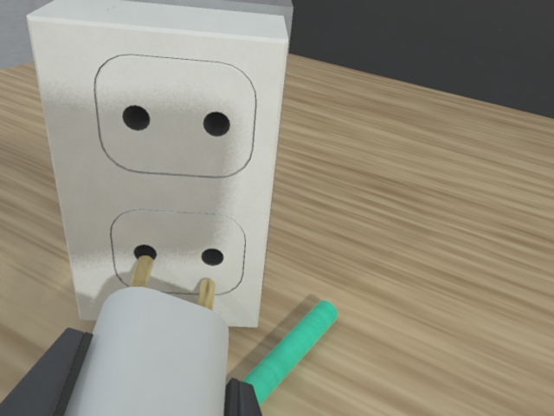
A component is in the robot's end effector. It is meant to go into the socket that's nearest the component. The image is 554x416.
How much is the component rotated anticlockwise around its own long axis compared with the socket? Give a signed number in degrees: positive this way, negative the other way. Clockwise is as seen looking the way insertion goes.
-23
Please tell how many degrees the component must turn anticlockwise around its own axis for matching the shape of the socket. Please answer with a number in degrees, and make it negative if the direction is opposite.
23
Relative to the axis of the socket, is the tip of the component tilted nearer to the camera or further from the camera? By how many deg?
0°
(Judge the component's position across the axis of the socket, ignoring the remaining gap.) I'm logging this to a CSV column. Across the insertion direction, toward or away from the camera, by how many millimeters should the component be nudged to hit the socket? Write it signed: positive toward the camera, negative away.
4.6
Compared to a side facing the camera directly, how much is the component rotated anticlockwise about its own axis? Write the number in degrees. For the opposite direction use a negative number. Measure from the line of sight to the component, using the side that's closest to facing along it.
-13
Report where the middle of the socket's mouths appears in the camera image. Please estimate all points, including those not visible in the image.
[179, 255]
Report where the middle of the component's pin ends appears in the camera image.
[177, 272]
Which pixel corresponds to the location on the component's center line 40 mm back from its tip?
[152, 393]
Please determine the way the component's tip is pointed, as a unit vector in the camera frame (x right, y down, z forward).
[-0.03, -0.55, 0.84]
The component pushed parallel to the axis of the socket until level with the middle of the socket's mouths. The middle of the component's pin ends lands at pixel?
[178, 267]
